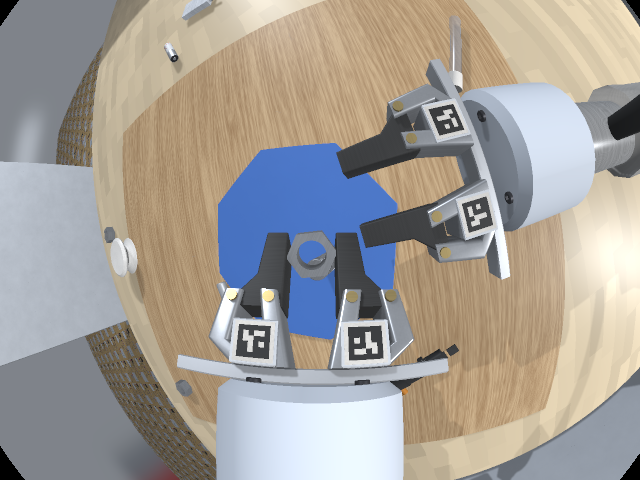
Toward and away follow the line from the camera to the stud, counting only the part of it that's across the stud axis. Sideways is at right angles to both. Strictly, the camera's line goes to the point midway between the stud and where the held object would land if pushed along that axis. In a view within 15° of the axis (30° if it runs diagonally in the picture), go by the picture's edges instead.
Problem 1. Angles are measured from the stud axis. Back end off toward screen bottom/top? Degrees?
Toward screen bottom, 9°

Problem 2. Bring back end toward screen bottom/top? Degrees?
Toward screen top, 9°

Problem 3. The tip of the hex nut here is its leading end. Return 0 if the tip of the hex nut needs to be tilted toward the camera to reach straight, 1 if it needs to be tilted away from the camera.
0

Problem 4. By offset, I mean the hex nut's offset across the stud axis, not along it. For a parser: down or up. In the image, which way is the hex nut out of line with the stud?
up

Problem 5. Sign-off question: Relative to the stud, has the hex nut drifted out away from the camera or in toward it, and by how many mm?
In toward the camera, 7.5 mm

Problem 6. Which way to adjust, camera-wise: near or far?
Far.

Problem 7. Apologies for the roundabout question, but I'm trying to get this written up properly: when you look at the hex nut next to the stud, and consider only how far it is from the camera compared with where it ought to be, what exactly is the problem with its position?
It's too close to the camera
